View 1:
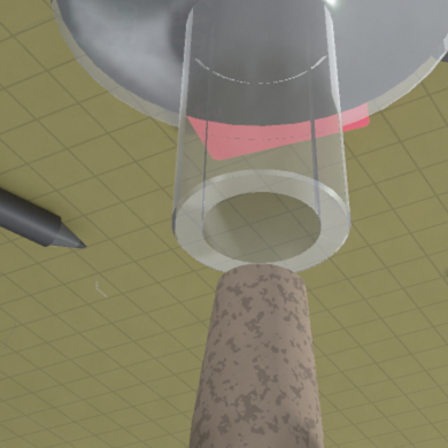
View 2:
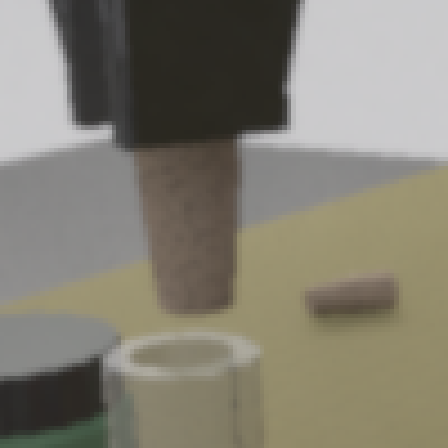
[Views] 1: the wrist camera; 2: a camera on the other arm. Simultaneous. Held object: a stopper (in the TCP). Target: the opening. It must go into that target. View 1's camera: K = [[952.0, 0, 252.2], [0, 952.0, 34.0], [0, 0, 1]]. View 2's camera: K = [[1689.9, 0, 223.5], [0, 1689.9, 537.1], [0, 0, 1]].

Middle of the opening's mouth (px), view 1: (261, 228)
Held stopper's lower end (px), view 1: (261, 288)
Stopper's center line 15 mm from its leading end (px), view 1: (257, 422)
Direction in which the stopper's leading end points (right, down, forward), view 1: [0.03, -0.68, 0.73]
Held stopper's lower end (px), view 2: (196, 304)
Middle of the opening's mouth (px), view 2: (180, 353)
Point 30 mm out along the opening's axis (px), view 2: (162, 115)
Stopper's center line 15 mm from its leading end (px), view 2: (189, 187)
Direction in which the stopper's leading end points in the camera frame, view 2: [0.05, 0.91, 0.41]
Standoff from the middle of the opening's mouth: 6.0 mm
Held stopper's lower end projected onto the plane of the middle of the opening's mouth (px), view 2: (199, 350)
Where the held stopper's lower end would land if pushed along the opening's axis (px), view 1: (260, 242)

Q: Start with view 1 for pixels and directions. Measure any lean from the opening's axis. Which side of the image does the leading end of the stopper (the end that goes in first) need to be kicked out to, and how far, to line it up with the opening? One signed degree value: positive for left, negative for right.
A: 2°

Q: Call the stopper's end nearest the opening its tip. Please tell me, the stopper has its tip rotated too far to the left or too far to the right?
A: Too far to the right.

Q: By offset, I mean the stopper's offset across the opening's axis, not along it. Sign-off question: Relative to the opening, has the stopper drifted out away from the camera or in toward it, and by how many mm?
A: Out away from the camera, 2.6 mm

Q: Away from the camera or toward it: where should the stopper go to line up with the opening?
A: Toward it

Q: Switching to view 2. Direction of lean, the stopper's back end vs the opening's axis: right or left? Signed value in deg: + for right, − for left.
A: 1
